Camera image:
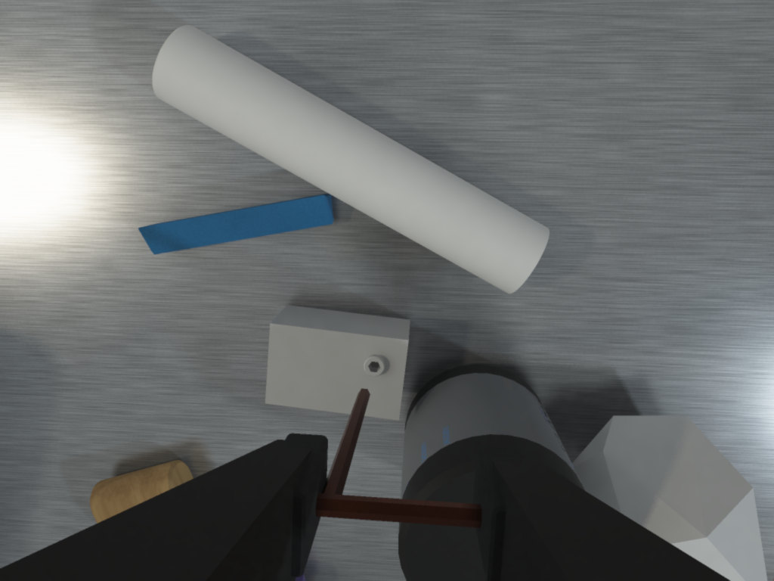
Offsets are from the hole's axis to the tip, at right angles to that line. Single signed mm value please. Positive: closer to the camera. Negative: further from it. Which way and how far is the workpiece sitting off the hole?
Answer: 1
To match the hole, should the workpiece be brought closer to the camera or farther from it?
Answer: Farther
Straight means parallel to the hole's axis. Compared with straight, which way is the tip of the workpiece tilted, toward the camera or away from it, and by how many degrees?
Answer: Away from the camera, 9°
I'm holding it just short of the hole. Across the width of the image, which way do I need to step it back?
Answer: To the right.
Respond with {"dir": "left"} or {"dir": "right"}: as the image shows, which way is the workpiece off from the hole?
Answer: {"dir": "left"}
